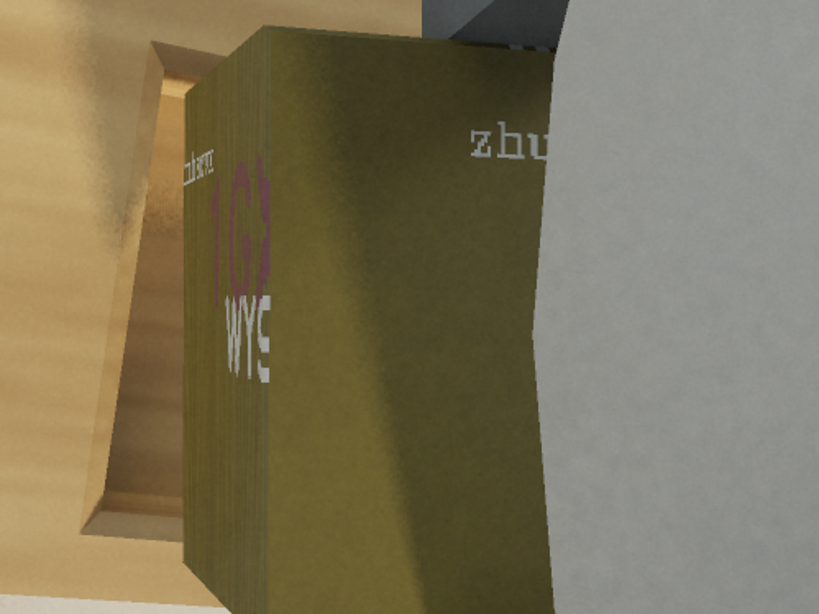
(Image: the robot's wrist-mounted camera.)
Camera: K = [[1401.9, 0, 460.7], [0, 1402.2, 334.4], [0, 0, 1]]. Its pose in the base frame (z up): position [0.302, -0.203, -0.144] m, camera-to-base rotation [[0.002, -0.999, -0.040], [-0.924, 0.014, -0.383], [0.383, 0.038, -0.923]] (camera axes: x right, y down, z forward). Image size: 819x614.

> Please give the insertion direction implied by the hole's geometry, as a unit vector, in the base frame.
[0.00, 0.00, -1.00]

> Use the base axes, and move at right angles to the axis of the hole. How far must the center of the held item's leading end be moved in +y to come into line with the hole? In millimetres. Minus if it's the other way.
0.6

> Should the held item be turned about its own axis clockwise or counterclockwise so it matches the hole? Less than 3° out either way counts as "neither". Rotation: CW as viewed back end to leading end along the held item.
Clockwise

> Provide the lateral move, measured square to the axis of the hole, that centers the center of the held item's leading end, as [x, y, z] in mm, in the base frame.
[0.3, 0.6, 0.0]

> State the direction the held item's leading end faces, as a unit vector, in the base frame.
[-0.02, -0.04, -1.00]

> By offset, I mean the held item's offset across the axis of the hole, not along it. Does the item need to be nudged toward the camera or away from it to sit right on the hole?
Toward it

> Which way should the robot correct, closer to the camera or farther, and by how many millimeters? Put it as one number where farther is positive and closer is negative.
-0.7 mm

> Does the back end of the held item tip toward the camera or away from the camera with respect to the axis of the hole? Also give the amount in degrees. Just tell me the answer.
2° toward
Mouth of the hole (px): (350, 320)
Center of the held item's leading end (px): (404, 329)
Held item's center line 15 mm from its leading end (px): (464, 332)
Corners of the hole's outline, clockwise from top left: (168, 66), (567, 149), (512, 548), (104, 514)
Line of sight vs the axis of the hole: 18°
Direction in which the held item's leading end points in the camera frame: [-0.35, -0.02, 0.94]
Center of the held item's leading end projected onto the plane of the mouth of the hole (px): (356, 324)
